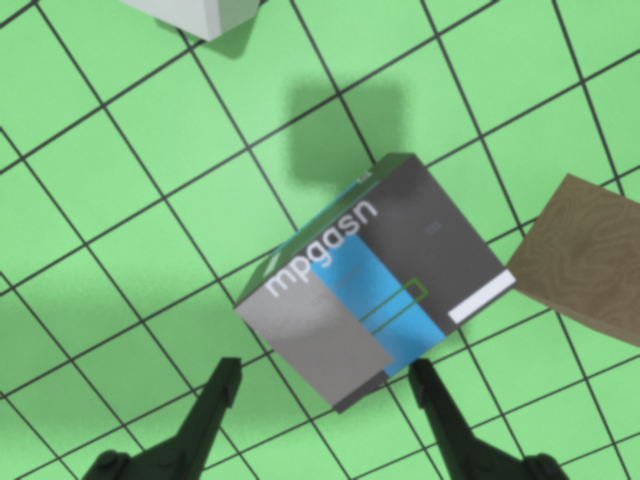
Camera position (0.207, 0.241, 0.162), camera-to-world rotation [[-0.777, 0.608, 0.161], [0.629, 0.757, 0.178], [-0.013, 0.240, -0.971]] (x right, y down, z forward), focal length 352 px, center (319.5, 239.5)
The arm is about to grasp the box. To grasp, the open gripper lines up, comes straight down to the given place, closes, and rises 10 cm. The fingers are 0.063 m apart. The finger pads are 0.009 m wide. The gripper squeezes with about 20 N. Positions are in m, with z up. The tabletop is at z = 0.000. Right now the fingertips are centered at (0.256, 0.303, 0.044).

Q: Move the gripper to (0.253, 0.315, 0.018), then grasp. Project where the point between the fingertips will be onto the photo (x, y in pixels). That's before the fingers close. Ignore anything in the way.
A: (347, 349)

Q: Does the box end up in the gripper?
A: No.

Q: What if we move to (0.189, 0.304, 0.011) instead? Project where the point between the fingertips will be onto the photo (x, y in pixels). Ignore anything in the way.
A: (445, 242)
